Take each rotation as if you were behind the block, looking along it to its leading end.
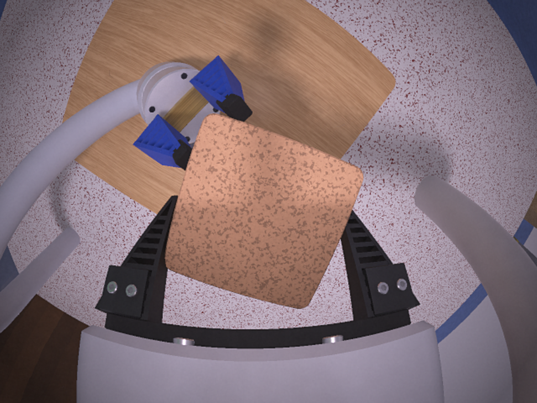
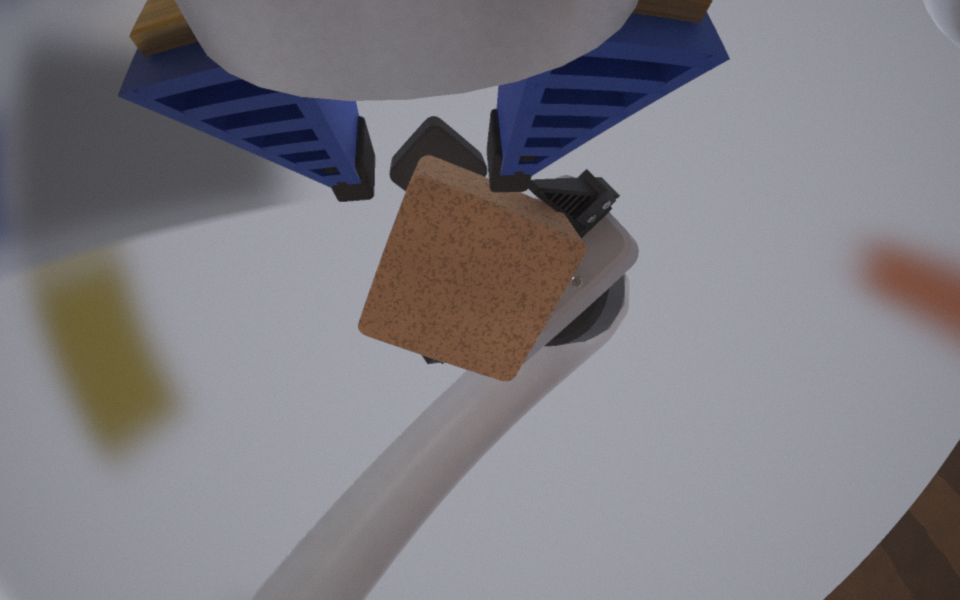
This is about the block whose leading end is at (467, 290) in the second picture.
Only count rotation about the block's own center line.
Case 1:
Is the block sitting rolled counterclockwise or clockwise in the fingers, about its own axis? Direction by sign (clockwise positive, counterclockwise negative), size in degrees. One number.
19
